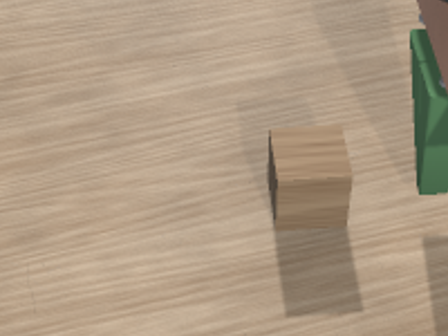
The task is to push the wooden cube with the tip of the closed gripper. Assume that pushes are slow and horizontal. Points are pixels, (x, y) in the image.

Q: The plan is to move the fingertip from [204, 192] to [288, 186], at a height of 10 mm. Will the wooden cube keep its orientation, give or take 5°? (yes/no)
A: yes

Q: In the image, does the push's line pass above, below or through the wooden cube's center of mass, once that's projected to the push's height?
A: Through it

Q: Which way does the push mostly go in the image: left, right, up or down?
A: right
